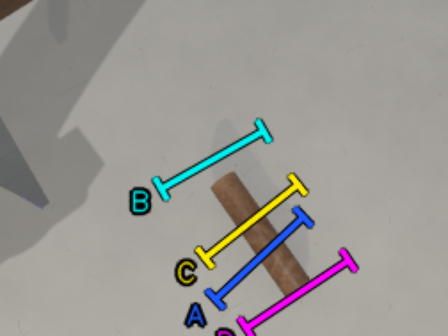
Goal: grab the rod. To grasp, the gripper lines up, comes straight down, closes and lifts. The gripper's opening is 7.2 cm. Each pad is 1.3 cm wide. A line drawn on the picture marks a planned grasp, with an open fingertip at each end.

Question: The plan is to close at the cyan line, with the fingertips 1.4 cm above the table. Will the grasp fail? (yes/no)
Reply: yes
